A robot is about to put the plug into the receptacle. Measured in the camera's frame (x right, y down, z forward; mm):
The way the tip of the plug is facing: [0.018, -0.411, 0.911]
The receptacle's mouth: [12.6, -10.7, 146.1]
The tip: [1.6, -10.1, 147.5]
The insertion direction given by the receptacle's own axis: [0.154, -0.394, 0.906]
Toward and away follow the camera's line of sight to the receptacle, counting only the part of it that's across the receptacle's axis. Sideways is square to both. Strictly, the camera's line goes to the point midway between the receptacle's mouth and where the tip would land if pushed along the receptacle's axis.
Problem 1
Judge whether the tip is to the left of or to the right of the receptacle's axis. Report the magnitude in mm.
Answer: left, 10.3 mm

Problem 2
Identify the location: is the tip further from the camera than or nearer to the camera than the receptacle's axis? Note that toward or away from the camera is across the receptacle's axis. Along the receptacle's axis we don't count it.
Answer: further

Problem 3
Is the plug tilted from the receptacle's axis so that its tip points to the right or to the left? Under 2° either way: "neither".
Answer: left
